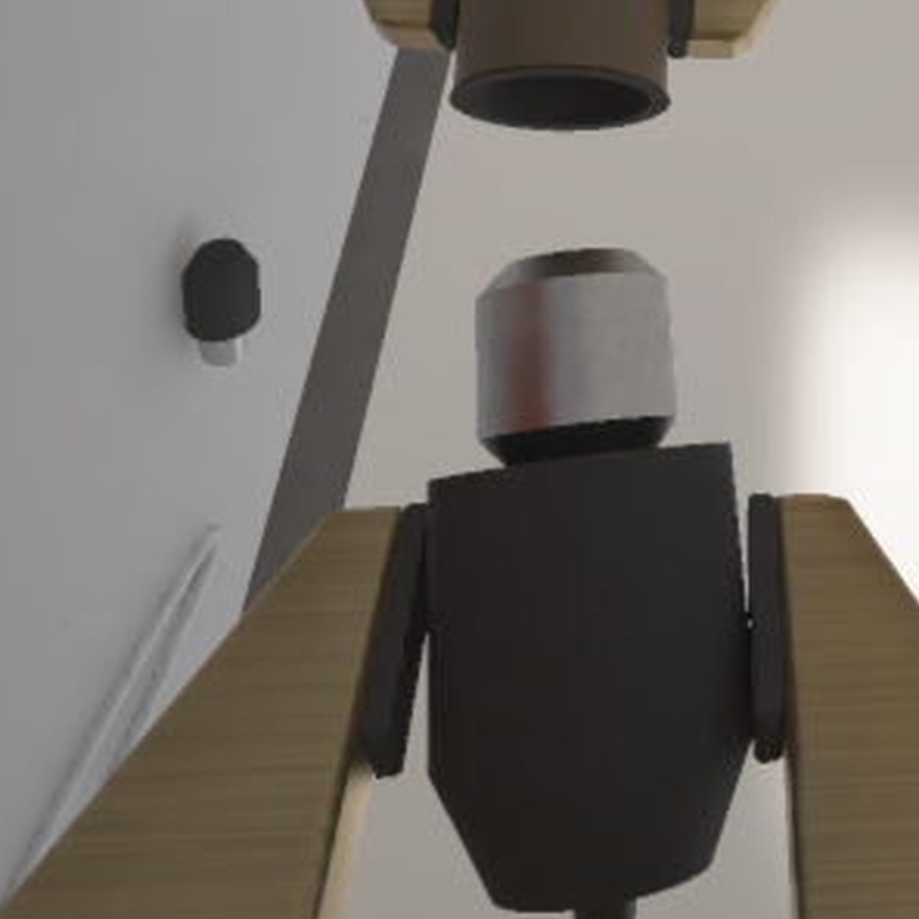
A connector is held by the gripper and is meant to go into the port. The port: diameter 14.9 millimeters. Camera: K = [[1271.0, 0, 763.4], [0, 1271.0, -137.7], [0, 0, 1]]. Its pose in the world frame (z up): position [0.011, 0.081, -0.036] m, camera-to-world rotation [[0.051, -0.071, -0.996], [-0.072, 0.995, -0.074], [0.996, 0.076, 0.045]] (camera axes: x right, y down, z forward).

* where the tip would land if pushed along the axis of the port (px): (578, 90)
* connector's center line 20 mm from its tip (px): (586, 556)
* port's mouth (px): (561, 101)
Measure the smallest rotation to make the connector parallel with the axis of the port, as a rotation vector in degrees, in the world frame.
[-5, 2, 0]
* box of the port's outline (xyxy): [470, 74, 649, 125]
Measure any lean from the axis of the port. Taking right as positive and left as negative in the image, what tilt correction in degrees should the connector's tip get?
5°
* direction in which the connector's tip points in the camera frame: [-0.12, -0.89, 0.44]
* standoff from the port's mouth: 13.6 mm
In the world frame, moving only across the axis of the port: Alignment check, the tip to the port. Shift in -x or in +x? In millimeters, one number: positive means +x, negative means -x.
-2.9
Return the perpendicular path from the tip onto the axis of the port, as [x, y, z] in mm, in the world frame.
[-2.9, 1.4, -1.6]
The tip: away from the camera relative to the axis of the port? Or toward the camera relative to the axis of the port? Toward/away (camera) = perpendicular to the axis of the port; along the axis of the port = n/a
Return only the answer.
toward
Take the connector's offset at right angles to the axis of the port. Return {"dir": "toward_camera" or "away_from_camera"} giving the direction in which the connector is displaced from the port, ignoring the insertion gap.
{"dir": "toward_camera"}
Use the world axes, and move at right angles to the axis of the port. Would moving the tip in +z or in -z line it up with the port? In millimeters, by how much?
1.6 mm -z
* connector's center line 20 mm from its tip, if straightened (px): (559, 559)
